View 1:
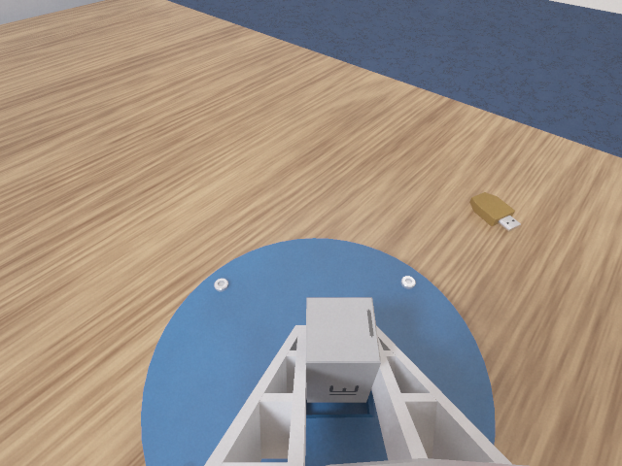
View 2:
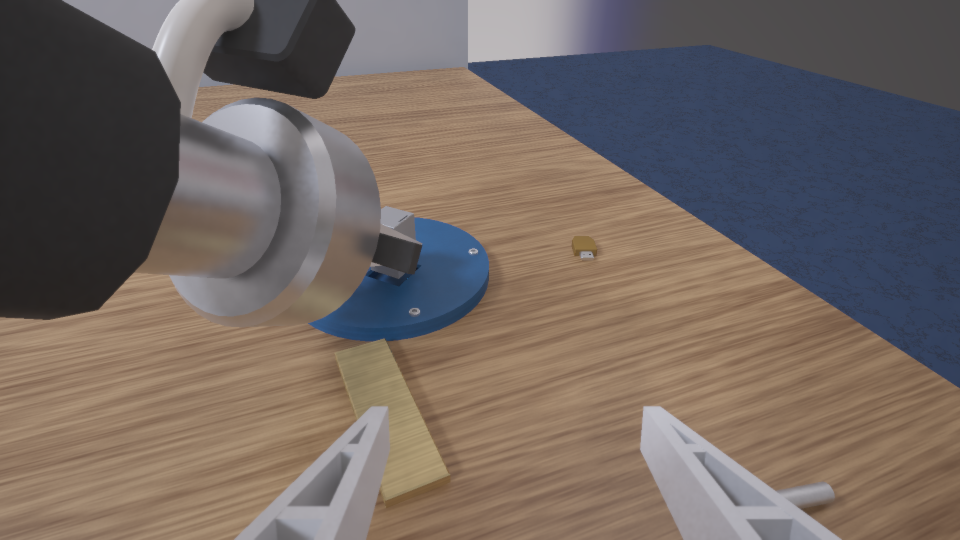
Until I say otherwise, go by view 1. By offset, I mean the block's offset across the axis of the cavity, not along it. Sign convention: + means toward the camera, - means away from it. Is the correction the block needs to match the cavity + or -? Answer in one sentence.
The correction is +.
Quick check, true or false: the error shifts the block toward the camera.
False
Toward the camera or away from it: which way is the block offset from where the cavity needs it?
Away
